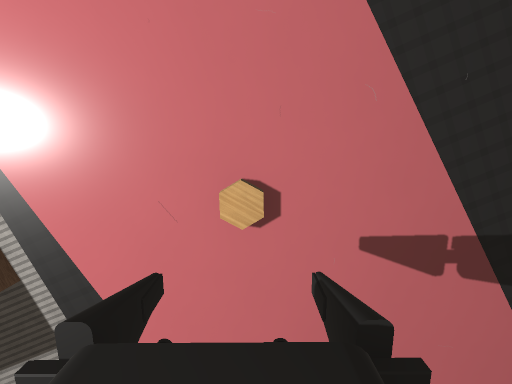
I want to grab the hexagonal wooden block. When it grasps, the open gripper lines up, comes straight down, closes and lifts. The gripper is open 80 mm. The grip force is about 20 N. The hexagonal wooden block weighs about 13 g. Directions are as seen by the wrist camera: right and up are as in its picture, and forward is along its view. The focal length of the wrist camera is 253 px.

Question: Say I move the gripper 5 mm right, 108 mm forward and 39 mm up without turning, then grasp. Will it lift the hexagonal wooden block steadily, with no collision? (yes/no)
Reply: yes

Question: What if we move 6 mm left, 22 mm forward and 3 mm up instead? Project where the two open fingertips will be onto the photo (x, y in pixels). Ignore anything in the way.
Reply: [166, 265] and [294, 264]

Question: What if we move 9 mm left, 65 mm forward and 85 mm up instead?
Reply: [181, 146] and [282, 146]

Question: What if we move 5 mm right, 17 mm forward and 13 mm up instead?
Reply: [182, 251] and [313, 250]

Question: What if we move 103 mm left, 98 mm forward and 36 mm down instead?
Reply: [90, 284] and [177, 283]
